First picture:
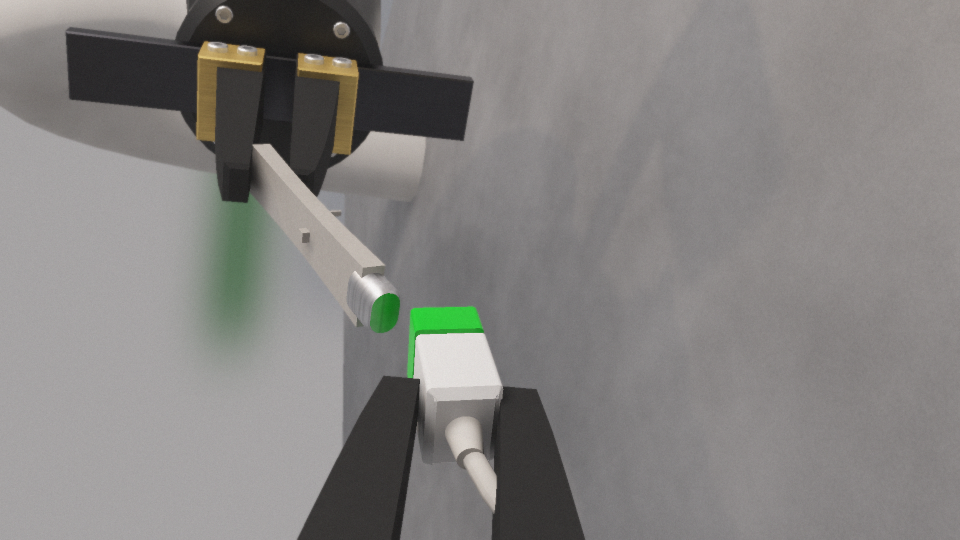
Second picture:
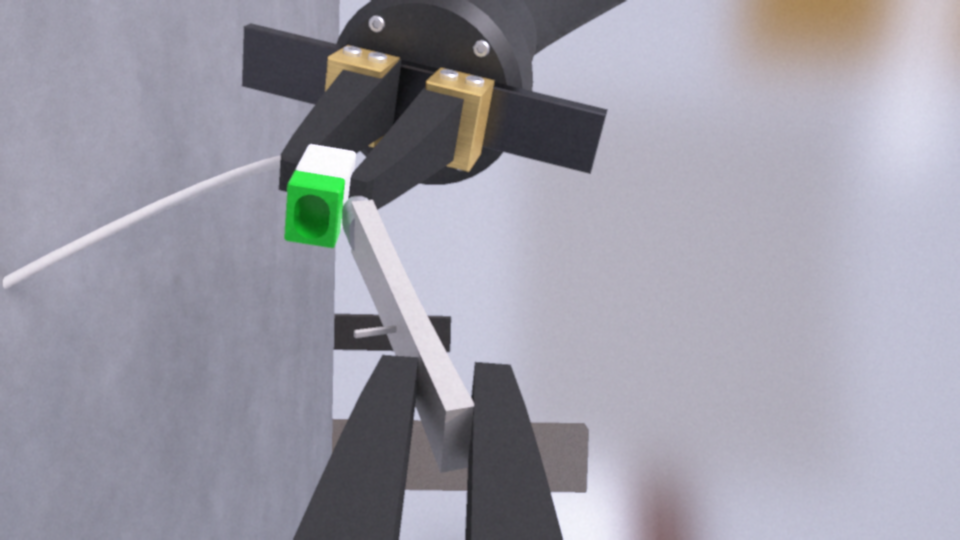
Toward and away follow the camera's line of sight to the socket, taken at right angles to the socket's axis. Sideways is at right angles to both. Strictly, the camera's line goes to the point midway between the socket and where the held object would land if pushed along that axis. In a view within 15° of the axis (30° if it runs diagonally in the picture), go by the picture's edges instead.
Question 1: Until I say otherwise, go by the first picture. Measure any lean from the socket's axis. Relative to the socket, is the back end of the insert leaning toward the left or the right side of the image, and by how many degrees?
Toward the left side, 20 degrees

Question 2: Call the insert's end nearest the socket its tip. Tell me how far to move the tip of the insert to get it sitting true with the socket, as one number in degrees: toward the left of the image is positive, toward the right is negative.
20°

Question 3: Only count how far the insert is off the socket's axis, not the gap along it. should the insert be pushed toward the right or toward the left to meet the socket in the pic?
toward the right

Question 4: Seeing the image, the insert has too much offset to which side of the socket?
The left

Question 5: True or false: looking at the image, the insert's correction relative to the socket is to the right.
True

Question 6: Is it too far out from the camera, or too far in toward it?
Too far in toward the camera, 6.1 mm.

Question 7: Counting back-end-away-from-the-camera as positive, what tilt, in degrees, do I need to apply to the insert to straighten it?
5 degrees

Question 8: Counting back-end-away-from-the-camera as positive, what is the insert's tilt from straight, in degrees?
-5 degrees

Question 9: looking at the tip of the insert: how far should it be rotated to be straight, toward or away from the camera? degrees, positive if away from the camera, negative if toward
-5°
